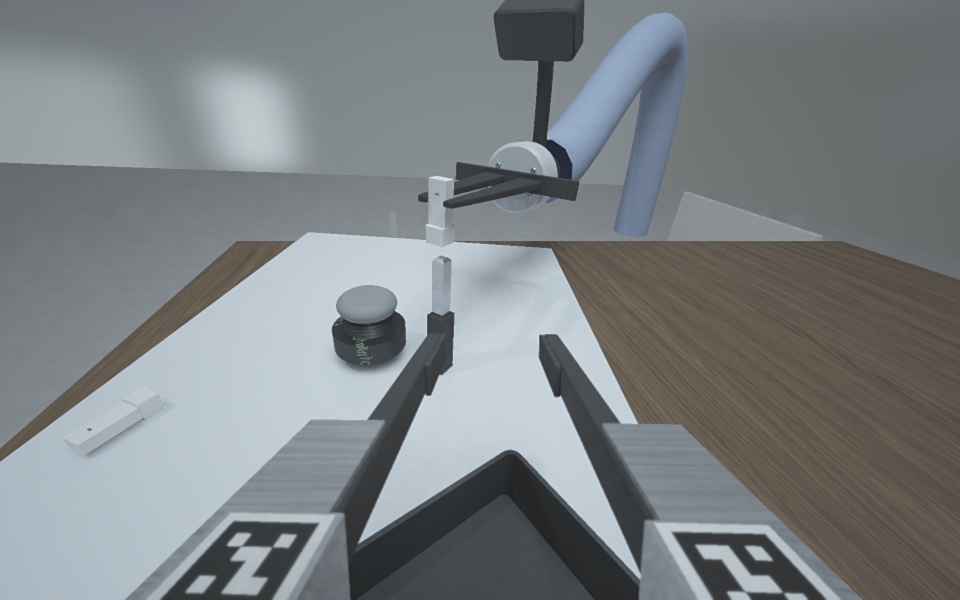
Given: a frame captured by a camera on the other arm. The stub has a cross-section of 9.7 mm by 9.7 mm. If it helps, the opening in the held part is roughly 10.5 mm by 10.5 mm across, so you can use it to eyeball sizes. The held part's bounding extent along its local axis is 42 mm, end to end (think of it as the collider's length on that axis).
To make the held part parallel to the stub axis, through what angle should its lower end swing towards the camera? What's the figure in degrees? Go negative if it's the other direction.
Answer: 0
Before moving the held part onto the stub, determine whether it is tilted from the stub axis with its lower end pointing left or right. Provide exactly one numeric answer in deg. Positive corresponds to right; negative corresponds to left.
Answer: 0
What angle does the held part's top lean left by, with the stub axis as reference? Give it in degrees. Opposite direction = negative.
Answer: 0
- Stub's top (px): (442, 257)
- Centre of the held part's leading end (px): (440, 242)
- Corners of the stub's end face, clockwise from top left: (436, 257), (441, 255), (447, 257), (442, 259)
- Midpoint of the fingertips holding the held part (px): (433, 201)
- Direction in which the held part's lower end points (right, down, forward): [-0.07, 0.87, 0.48]
